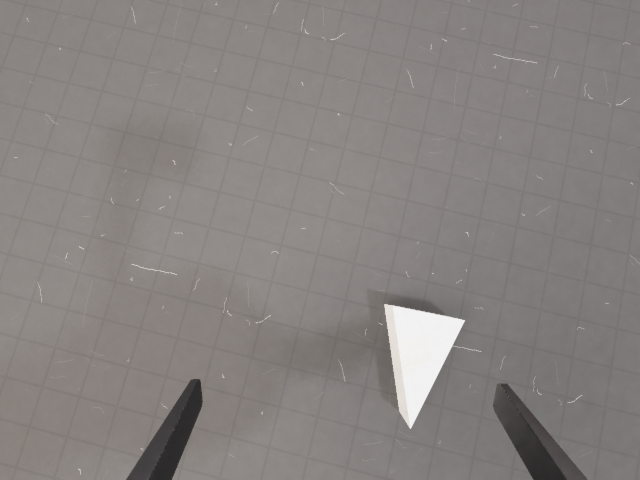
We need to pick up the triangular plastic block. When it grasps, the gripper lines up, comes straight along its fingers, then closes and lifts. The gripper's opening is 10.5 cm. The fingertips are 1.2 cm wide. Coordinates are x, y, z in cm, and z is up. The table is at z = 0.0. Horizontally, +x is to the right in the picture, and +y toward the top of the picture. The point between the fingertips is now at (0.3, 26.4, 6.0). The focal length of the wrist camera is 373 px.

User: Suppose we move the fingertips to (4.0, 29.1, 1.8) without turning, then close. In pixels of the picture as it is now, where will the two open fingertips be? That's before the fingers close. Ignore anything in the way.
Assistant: (309, 307) and (530, 309)

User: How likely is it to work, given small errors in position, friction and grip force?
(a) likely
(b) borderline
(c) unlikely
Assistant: a

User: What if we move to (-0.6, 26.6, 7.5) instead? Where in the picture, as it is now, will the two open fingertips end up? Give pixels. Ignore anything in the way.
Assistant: (159, 397) and (489, 402)

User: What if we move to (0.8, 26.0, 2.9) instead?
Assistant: (236, 379) and (476, 382)

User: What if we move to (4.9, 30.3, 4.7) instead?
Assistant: (328, 279) and (588, 283)
